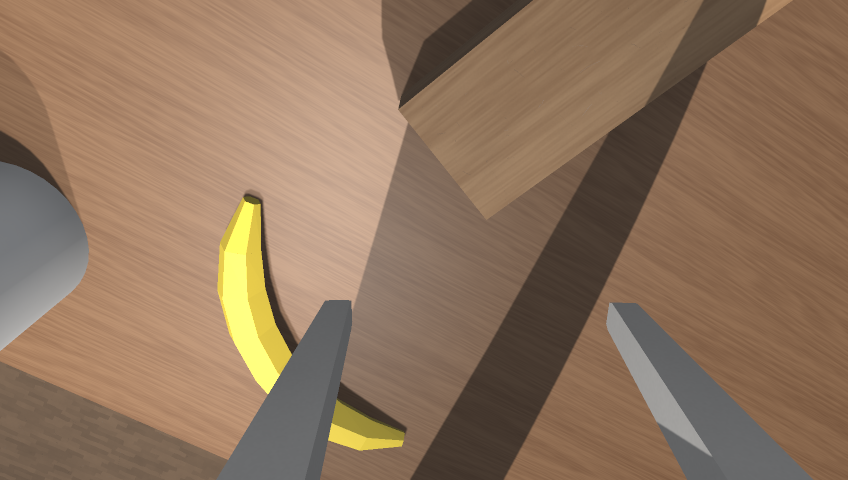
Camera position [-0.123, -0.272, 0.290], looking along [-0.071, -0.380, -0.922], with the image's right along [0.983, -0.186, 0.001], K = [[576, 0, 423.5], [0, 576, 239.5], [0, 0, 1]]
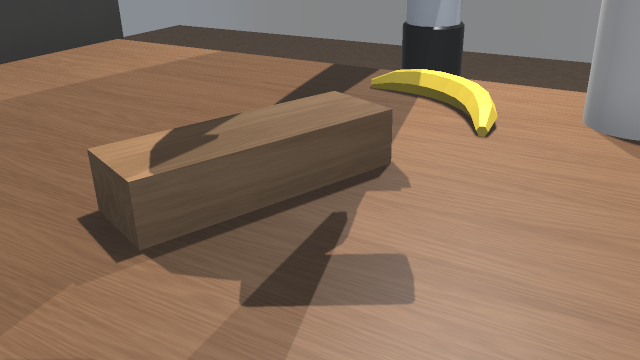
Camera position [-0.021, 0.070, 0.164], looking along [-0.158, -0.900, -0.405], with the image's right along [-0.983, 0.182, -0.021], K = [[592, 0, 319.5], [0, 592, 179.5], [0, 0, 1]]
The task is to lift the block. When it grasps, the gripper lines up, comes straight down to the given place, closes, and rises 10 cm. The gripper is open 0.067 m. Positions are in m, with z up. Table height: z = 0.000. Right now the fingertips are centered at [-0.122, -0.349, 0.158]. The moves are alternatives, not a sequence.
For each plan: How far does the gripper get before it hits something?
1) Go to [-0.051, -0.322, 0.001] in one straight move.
About 0.131 m
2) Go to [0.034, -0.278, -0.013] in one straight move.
About 0.166 m
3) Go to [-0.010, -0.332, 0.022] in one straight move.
About 0.153 m
